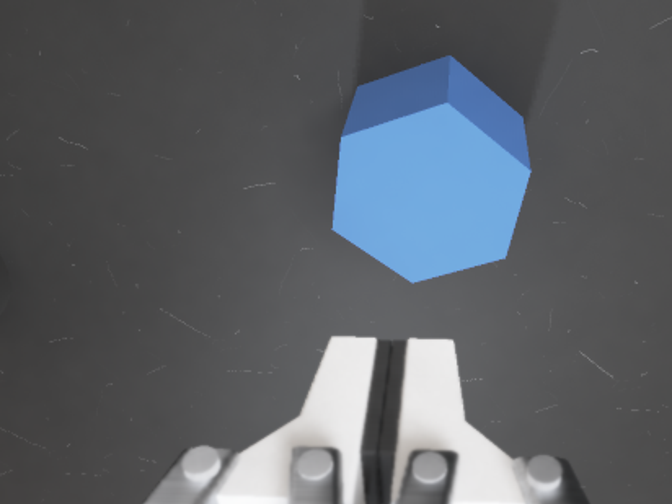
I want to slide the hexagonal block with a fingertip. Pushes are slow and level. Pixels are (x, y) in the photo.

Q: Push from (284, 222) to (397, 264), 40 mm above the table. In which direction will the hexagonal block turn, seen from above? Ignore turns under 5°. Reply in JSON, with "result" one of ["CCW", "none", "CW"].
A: {"result": "CCW"}

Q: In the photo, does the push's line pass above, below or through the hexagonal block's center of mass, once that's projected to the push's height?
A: Below it

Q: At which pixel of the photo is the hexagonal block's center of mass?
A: (430, 171)

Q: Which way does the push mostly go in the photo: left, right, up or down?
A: right
